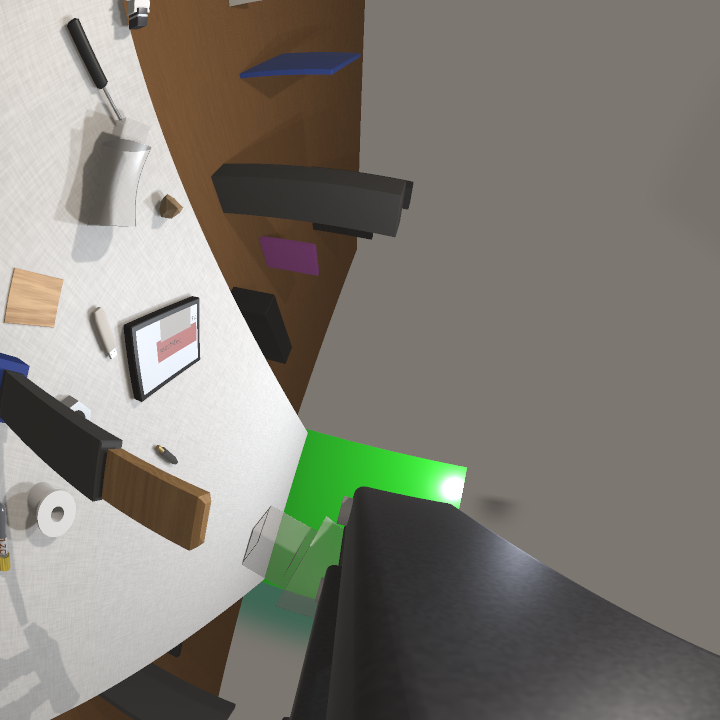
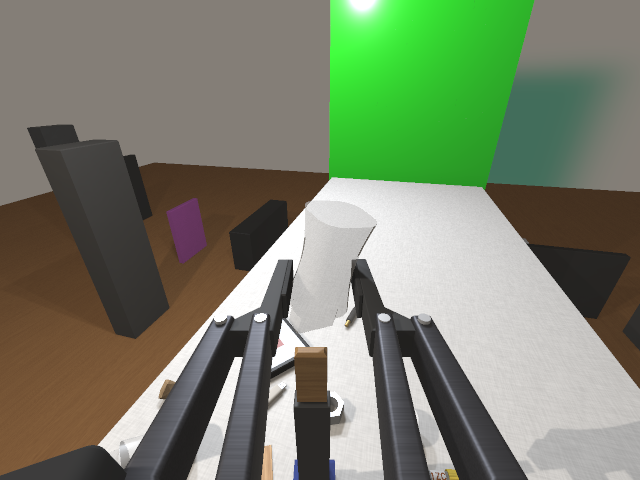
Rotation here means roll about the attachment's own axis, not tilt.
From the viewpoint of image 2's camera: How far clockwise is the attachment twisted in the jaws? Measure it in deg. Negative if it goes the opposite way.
-28.8
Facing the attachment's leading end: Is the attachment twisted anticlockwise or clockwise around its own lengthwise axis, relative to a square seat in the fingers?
Clockwise
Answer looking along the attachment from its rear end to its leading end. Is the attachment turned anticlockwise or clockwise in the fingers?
Anticlockwise
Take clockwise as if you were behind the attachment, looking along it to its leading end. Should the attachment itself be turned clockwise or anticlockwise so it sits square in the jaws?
Clockwise
